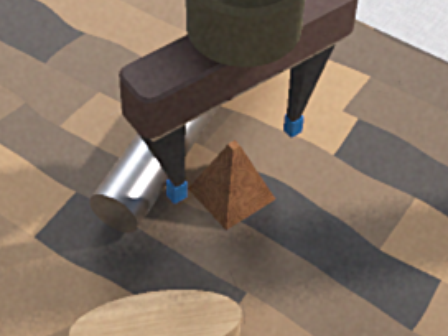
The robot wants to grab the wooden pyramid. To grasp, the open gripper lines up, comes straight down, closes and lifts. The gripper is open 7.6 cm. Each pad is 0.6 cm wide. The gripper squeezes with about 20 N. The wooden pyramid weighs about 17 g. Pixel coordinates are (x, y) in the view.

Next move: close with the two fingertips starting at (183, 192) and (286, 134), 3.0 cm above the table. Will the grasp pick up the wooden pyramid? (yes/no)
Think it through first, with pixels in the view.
Way in: clear.
The fingers overlap it by 1.9 cm from their tips.
Width at the pads: 1.7 cm
Once gripped, the pads press on it about 20° from head-on.
Weight: about 17 g
Center of mass: (232, 180), 0.0 cm horizontally from the middle of where it's gripped
The pads can hold that.
Answer: yes
